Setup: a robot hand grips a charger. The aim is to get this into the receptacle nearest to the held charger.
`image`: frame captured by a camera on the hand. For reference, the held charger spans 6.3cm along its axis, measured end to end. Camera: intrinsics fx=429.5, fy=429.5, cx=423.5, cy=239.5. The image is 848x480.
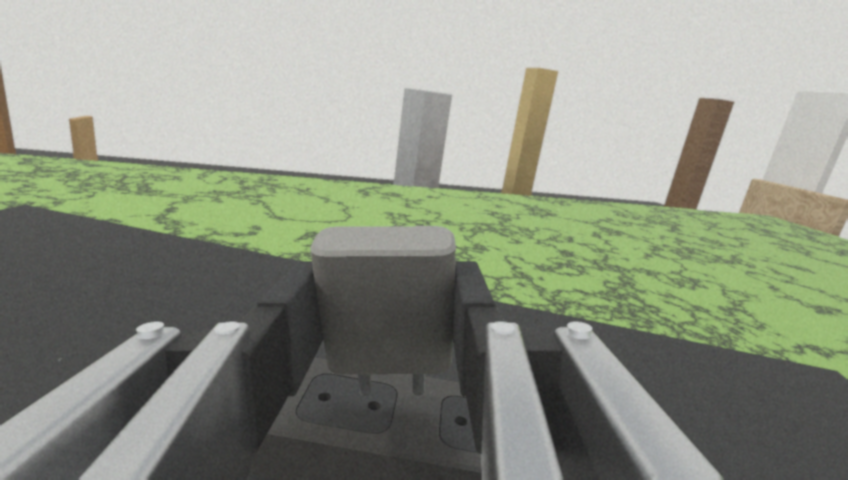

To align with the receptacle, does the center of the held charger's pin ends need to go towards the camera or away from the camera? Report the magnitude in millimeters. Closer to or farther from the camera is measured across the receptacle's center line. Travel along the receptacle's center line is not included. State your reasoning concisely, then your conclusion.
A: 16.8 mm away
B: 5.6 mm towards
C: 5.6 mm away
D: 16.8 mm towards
Leading end at (392, 392), receptacle at (349, 401)
Gap along the axis ≈ 10.2 mm
Pushed straight in, it lands at (389, 415)
Its miss has a component of 10.7 px towards the camera
Scale that way ≈ 1.9 px/mm
Offset = 10.7 / 1.9 = 5.6 mm
Answer: C
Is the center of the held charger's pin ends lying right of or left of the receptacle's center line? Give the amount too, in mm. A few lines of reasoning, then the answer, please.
Leading end at (392, 392), receptacle at (349, 401)
Gap along the axis ≈ 10.2 mm
Pushed straight in, it lands at (389, 415)
Its miss has a component of 41.3 px right
Scale that way ≈ 2.71 px/mm
Offset = 41.3 / 2.71 = 15.2 mm
Answer: Right, 15.2 mm
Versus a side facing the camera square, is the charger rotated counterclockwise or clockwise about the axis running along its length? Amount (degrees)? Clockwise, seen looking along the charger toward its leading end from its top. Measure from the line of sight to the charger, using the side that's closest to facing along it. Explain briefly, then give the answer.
Across its leading end, its midline runs from (359, 392) to (424, 391)
Square to the camera, that would run from (359, 394) to (424, 389)
So it's rolled about 6° clockwise
Answer: Clockwise, 6°
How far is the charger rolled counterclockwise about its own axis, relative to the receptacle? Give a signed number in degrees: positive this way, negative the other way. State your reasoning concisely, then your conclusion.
Across its leading end, its midline runs from (359, 392) to (424, 391)
Matched to the receptacle, that would run from (360, 389) to (424, 394)
So it's rolled about 6° counterclockwise
Answer: 6
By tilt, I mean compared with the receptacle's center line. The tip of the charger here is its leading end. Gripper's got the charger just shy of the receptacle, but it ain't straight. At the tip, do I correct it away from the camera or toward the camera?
Toward
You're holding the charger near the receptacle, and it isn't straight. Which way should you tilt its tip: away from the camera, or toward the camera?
toward
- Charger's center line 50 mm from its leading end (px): (385, 274)
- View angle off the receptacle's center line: 50°
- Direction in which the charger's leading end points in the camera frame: [0.00, 0.88, 0.47]
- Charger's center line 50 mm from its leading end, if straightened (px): (409, 264)
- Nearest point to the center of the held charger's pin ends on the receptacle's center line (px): (351, 378)
